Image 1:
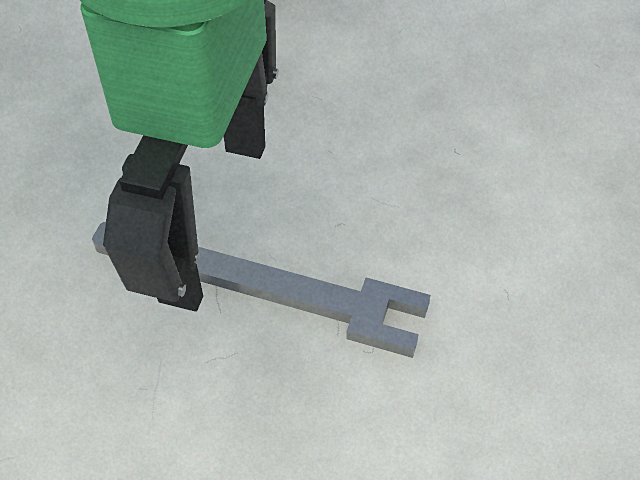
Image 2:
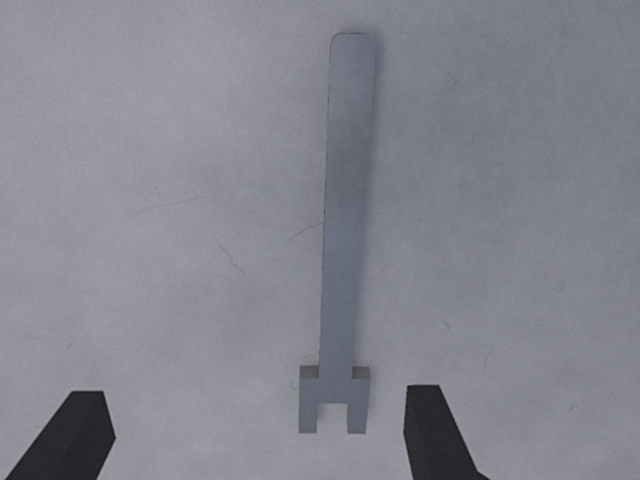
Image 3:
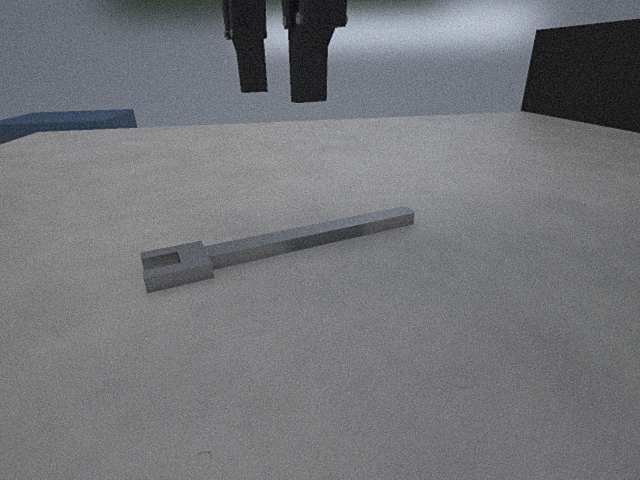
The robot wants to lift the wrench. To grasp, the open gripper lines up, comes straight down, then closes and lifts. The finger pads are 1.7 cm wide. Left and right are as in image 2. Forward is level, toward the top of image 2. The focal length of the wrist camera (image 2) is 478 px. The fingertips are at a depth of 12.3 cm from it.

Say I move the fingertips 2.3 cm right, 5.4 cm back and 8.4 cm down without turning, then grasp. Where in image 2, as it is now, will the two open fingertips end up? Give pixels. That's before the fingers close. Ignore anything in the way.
(252, 364) and (415, 362)

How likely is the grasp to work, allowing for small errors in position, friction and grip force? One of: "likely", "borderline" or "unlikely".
likely

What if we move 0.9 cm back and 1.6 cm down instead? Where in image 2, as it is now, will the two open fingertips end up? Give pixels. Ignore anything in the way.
(138, 396) and (394, 392)

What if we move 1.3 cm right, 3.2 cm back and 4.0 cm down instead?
(206, 399) and (415, 395)
